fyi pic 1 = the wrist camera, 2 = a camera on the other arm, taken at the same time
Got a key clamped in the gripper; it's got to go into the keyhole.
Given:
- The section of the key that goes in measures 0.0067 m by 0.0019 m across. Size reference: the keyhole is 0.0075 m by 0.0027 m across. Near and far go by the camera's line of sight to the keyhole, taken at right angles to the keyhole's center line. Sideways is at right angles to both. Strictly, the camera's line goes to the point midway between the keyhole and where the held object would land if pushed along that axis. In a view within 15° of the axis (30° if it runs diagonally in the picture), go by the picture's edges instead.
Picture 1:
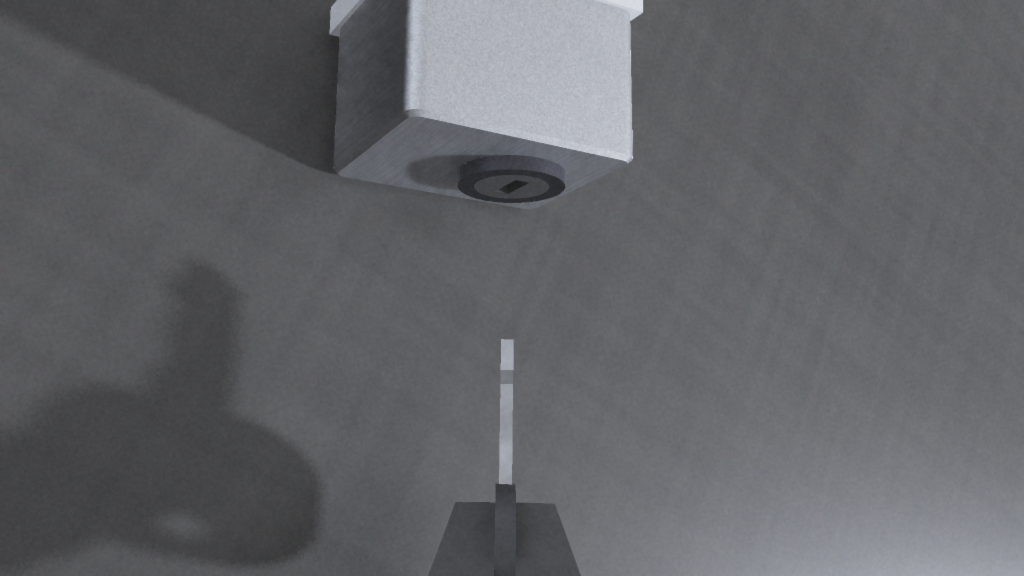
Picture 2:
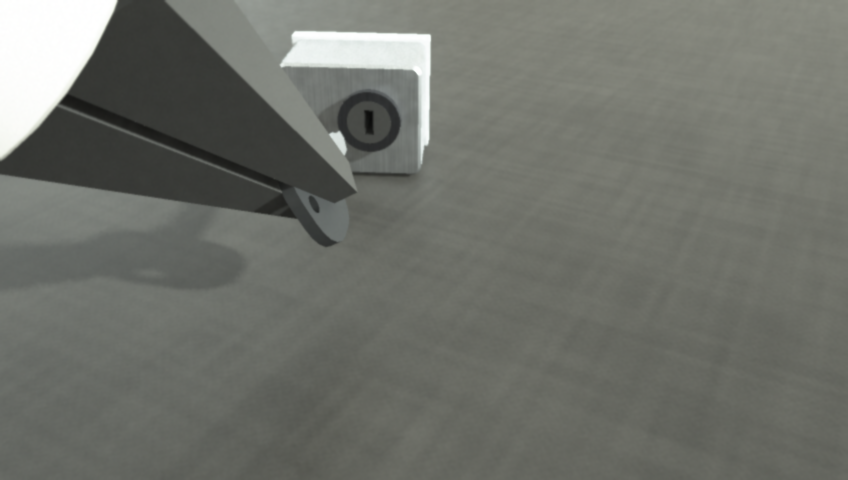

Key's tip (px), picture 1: (507, 340)
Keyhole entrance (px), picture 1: (511, 187)
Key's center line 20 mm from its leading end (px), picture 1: (505, 471)
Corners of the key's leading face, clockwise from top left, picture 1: (501, 339), (513, 339), (513, 341), (501, 341)
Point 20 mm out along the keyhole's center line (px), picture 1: (510, 303)
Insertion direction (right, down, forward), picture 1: [0.01, -0.98, 0.21]
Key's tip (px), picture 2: (338, 135)
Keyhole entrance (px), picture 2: (368, 122)
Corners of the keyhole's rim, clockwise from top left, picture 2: (363, 110), (373, 110), (373, 134), (364, 134)
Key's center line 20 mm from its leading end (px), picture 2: (324, 168)
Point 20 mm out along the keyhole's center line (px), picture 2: (360, 149)
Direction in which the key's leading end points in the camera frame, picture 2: [0.06, -0.49, 0.87]
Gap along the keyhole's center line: 27.4 mm
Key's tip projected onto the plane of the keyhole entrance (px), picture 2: (353, 99)
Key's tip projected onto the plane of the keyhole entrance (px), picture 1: (508, 171)
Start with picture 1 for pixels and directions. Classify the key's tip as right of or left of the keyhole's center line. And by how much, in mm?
0.5 mm left
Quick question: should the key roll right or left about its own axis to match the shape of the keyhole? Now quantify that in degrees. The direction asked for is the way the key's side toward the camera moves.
29° right
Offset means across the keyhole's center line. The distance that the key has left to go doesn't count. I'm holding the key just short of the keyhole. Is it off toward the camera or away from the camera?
It's off toward the camera.
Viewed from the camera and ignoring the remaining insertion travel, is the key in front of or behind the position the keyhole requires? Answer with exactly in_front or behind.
in_front
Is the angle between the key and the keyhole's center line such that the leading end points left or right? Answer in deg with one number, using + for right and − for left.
0
